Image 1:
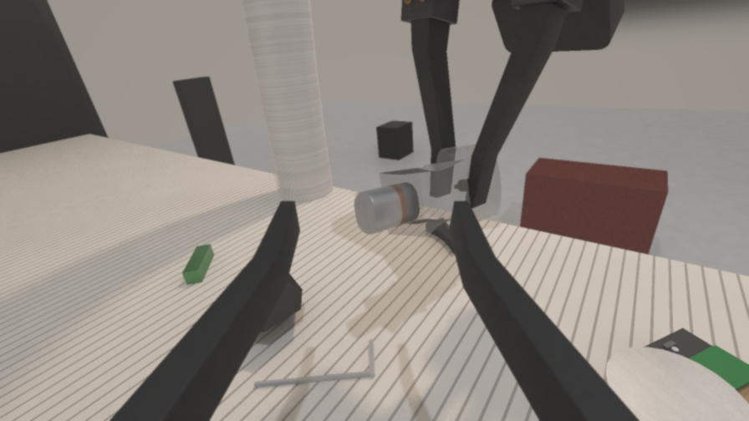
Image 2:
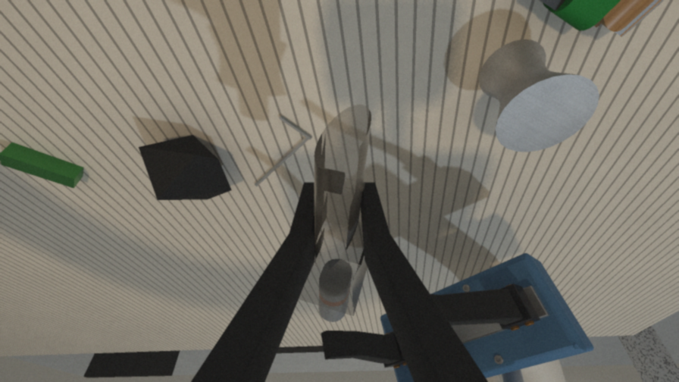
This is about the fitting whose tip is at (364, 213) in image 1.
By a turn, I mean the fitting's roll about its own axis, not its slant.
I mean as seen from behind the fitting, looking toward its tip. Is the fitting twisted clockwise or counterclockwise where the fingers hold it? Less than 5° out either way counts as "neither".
Clockwise

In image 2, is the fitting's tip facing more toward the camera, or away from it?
Away

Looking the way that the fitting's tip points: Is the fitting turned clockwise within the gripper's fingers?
Yes
